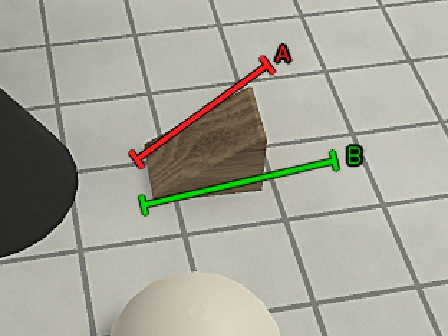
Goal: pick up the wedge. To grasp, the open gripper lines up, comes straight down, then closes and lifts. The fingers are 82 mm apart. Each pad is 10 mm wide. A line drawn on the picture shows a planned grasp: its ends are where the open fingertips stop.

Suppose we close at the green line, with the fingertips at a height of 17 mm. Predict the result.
The fingers miss it, and close on air.
